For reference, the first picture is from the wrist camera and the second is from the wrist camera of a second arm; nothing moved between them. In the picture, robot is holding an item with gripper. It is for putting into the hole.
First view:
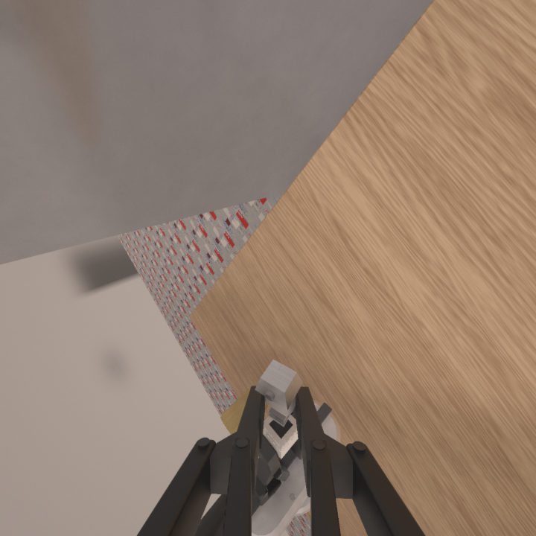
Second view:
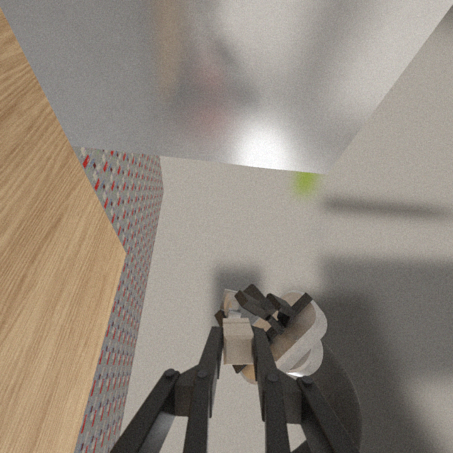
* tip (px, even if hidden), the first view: [280, 414]
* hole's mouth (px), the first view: [280, 424]
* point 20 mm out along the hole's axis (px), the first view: [280, 412]
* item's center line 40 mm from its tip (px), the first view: [278, 378]
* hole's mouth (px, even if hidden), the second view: [235, 330]
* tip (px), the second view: [234, 319]
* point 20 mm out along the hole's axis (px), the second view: [233, 317]
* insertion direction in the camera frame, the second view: [0.05, 0.02, -1.00]
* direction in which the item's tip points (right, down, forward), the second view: [0.07, 0.08, -0.99]
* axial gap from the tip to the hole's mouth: 17 mm
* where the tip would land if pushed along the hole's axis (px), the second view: [236, 330]
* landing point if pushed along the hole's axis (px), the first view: [280, 425]

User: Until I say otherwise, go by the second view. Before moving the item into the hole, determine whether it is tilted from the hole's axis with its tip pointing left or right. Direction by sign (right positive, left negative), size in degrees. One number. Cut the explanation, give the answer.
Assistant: 1

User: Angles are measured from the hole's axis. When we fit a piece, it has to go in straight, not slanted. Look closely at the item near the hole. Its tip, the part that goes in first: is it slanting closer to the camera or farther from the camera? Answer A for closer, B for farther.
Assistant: B

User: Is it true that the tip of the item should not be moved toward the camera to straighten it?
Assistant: No

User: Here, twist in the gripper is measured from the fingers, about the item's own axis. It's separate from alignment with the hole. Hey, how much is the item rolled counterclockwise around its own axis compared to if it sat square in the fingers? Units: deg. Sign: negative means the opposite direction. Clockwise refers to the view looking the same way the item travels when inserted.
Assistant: -32

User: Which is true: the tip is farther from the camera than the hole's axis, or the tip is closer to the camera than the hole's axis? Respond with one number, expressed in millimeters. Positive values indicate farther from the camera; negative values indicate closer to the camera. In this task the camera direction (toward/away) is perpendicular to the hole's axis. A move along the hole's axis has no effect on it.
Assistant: 0

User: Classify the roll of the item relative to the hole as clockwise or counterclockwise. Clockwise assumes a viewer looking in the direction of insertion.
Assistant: counterclockwise
